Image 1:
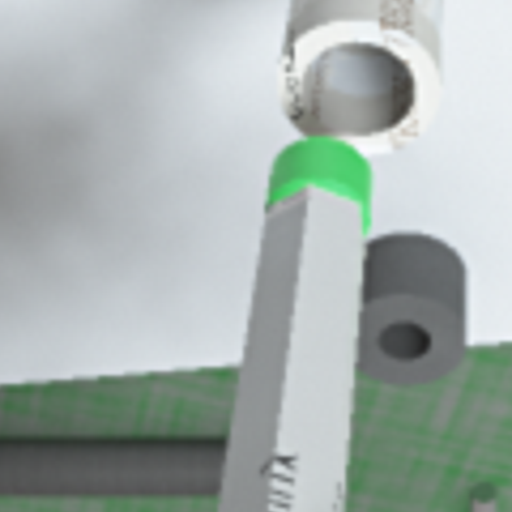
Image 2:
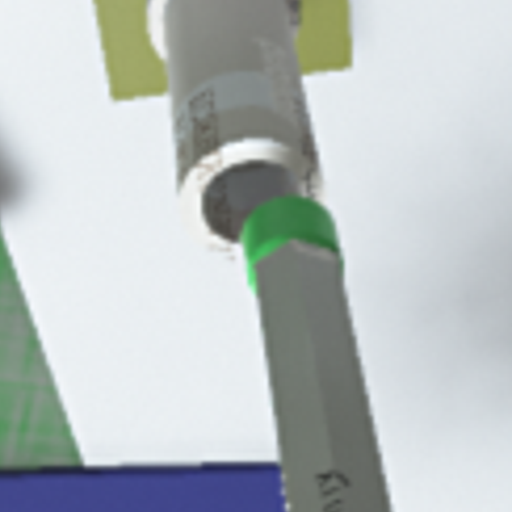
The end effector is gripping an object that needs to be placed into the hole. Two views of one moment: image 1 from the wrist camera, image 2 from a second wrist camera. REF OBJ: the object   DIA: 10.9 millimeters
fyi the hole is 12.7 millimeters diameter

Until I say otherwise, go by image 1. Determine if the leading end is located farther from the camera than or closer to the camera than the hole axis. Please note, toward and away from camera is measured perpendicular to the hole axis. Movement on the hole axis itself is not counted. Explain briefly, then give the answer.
Image 1: leading end at (322, 171), hole at (358, 89)
Image 2: leading end at (288, 229), hole at (252, 203)
Let g be the gap along the axis, d the offset away from image 1's camera, and s the offset to the right in image 1
s ≈ -2.9 mm
In image 1 it looks 9.0 mm out along the axis: 0.58 g + 0.81 d + 0.01 s = 9.0
In image 2 it looks 3.6 mm out along the axis: 0.58 g - 0.79 d - 0.17 s = 3.6
Solving: g = 10.4 mm, d = 3.7 mm
Answer: Farther
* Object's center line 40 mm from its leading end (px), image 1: (288, 458)
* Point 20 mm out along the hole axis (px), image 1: (347, 205)
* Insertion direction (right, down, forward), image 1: [0.00, -0.62, 0.78]
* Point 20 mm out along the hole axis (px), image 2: (268, 307)
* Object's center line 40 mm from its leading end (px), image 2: (332, 478)
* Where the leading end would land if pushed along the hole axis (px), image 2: (279, 178)
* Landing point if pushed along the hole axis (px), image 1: (329, 114)
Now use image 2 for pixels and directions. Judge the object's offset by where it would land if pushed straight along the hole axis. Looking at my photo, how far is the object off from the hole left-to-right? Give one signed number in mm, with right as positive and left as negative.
+3.6 mm
